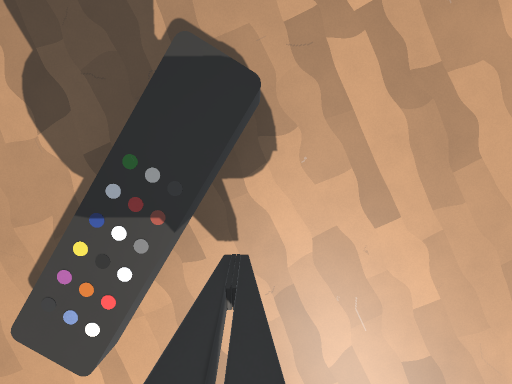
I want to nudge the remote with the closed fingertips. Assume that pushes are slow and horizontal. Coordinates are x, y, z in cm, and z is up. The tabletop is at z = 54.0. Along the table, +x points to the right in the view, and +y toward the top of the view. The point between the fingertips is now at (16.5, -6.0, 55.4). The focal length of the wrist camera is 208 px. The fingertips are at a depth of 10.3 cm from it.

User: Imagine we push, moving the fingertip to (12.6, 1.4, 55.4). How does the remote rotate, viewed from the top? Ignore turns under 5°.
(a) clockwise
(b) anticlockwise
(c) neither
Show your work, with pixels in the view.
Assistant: The push goes from (236, 263) to (154, 112).
In the view, it goes mostly up.
The center of mass is at (142, 209). Projected to the push's height, it's at (136, 210).
The push's line passes right of the center of mass.
Pushing up, right of the center of mass, turns it counterclockwise.
Answer: b
